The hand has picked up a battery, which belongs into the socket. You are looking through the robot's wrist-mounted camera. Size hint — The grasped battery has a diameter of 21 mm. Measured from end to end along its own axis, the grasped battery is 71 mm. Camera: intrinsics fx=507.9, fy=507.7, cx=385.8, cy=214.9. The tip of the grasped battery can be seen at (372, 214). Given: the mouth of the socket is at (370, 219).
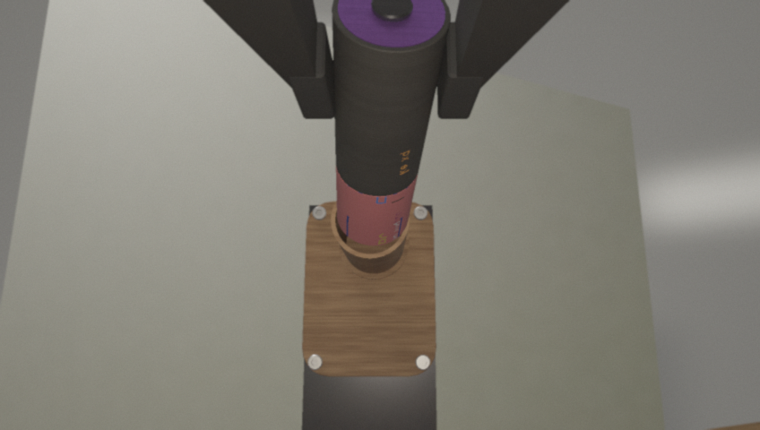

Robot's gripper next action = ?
Swing the battery's rear end 4° to the left and 18° toward the bottom of the picture, pivoting on its leading end. Move the battery 1 mm to the left and 1 mm toward the top of the picture. Then push it straight in.
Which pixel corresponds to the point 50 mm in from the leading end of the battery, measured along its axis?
(384, 91)
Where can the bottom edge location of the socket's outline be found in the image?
(369, 253)
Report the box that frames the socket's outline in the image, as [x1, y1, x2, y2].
[335, 185, 404, 253]
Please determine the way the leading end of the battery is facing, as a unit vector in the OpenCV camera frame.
[-0.07, 0.51, 0.86]
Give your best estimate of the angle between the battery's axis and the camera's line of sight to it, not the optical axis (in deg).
31°
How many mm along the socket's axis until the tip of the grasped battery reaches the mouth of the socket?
Can't tell exactly from nearly end-on: probably 3 to 20 mm. A look from the side would help.
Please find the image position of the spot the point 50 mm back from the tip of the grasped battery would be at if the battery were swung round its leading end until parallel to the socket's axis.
(366, 159)
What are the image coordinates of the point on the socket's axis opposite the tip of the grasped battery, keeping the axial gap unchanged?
(369, 211)
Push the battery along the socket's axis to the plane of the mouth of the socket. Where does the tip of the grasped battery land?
(373, 222)
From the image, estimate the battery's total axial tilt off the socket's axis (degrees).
19°
